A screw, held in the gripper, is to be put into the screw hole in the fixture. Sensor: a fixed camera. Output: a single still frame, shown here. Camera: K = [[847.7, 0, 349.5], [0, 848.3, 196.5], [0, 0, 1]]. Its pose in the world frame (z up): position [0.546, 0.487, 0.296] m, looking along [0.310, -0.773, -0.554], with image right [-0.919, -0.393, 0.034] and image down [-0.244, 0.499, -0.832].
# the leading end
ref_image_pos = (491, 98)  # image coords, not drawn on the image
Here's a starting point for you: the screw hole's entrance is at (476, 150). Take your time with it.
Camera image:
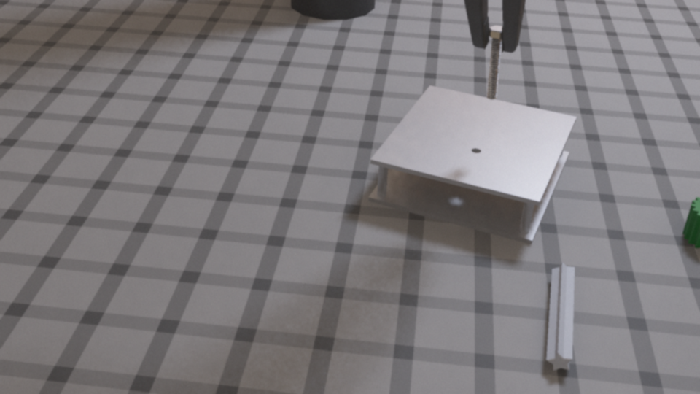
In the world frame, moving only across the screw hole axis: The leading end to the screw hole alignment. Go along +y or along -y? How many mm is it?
+y, 1 mm
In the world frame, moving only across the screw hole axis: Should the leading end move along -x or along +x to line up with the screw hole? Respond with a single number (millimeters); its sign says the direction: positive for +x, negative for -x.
4
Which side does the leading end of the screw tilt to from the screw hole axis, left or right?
Right
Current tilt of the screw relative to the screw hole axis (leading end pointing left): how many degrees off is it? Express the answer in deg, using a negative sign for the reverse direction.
-3
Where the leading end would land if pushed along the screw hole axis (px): (484, 151)
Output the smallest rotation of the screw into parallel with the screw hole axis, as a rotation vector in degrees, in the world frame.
[0, -3, 0]
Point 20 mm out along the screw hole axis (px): (480, 117)
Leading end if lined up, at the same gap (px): (483, 97)
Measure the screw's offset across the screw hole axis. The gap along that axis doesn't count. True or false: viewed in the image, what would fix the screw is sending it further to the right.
False
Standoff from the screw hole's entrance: 32 mm
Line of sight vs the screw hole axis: 60°
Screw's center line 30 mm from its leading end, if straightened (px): (499, 43)
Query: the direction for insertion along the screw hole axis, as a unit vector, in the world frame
[0.00, 0.00, -1.00]
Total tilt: 3°
